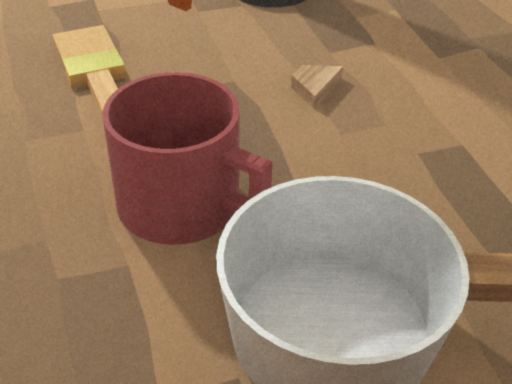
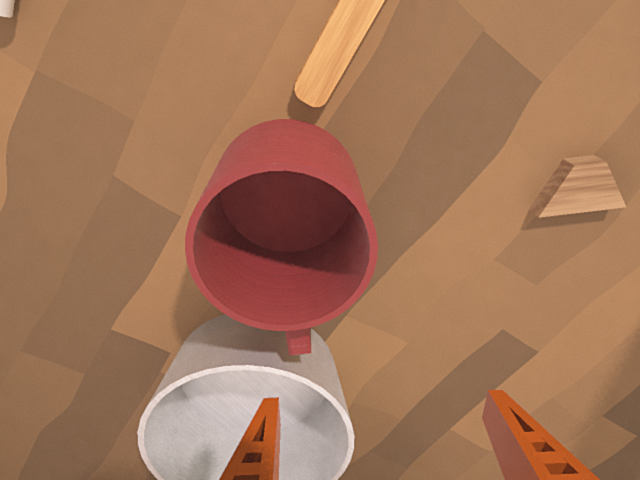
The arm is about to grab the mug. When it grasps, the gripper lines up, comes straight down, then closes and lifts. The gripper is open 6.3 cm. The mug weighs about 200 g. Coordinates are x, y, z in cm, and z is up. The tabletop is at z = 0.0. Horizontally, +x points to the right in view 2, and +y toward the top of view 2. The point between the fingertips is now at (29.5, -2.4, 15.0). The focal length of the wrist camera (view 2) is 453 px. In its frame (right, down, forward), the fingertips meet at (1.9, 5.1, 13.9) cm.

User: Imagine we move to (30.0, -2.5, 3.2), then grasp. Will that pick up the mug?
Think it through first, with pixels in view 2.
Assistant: Open fingertips: (298, 236) and (415, 234)
Their height above the table: 3.2 cm
Way in: clear.
The fingers overlap it by 4.4 cm from their tips.
Width at the pads: 1.1 cm
Once gripped, the pads press on it about 10° from head-on.
Weight: about 200 g
Center of mass: (286, 222), 3.8 cm horizontally from the middle of where it's gripped
The pads can hold that.
Answer: Yes.

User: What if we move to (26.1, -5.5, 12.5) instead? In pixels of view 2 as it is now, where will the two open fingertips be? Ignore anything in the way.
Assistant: (197, 418) and (361, 412)

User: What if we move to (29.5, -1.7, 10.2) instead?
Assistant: (284, 298) and (443, 294)
